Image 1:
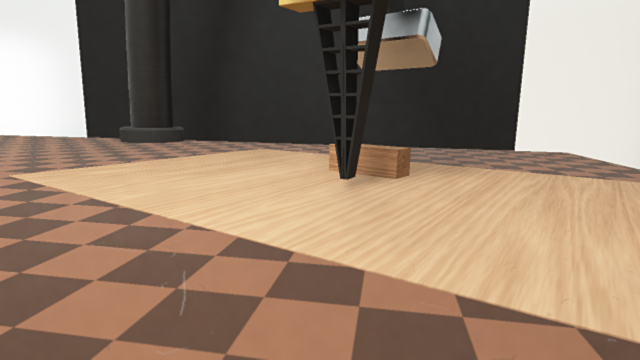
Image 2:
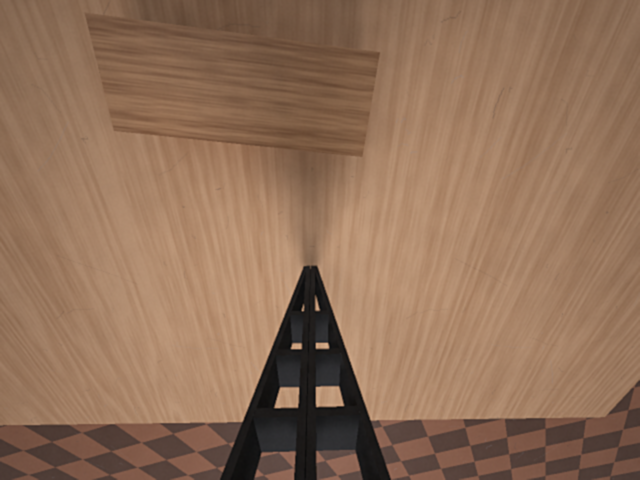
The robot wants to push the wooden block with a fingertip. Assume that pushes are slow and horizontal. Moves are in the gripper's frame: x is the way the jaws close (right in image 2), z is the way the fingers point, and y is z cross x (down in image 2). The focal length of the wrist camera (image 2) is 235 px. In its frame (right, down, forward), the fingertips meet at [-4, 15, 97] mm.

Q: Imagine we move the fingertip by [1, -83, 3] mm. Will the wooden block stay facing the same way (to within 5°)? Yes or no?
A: No

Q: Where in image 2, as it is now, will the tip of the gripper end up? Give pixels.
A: [309, 8]
